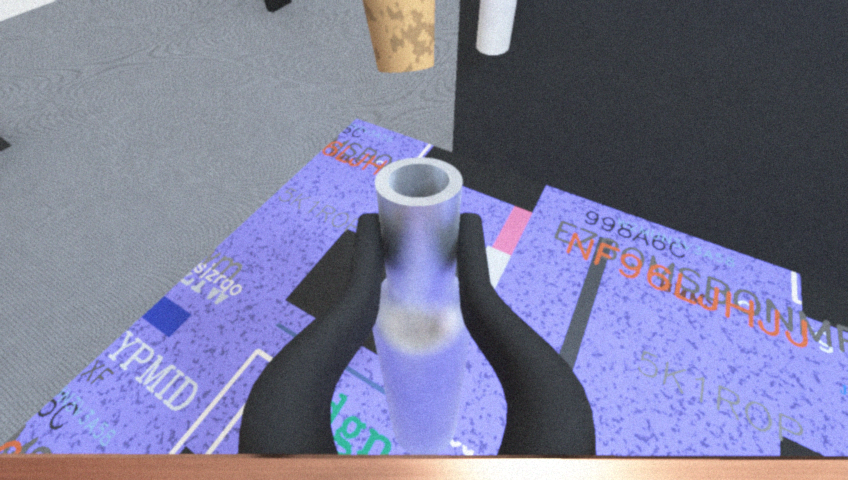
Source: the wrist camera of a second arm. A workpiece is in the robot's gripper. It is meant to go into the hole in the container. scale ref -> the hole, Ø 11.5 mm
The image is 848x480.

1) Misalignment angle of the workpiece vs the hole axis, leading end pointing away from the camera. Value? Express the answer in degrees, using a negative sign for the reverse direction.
-9
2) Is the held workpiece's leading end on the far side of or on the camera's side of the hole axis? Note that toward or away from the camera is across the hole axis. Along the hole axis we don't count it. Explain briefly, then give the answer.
Leading end at [405, 67], hole at [418, 179]
Gap along the axis ≈ 18.3 mm
Pushed straight in, it lands at [410, 167]
Its miss has a component of 12.4 px away from the camera
Scale that way ≈ 2.81 px/mm
Offset = 12.4 / 2.81 = 4.4 mm
=> Far side
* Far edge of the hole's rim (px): [417, 163]
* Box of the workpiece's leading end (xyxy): [378, 62, 433, 72]
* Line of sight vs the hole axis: 57°
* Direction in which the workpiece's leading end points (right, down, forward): [0.08, 0.82, 0.56]
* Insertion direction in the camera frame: [0.01, 0.73, 0.68]
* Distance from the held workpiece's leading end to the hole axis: 4.7 mm
